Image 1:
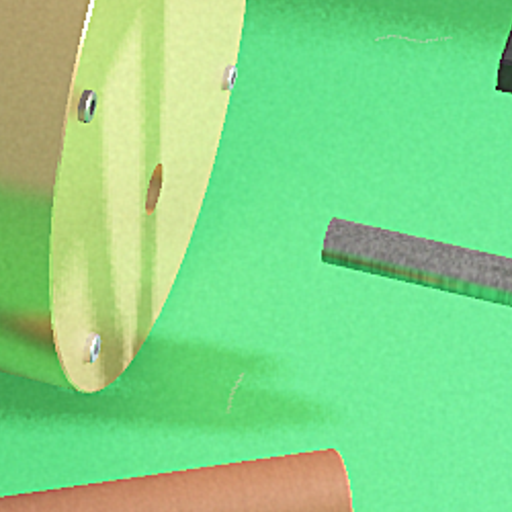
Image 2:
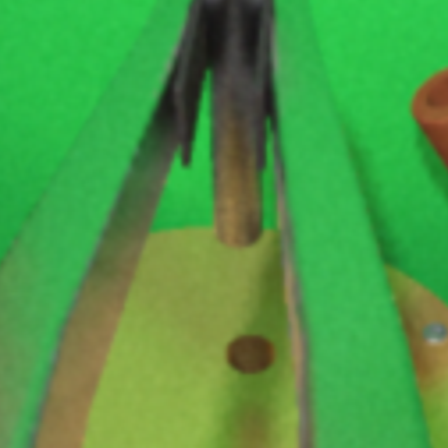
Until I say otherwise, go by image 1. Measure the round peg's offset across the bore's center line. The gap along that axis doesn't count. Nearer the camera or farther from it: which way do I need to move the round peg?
Nearer the camera.

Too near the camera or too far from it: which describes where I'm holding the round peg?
Too far from it.

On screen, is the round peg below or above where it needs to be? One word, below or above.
below
